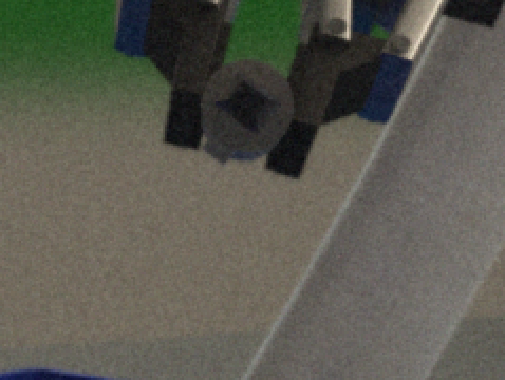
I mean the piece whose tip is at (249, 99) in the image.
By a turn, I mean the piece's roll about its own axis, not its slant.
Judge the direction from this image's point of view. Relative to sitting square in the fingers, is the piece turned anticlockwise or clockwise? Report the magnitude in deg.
Clockwise, 20.8°
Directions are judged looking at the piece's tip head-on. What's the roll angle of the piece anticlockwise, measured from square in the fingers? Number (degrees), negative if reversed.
-20.8
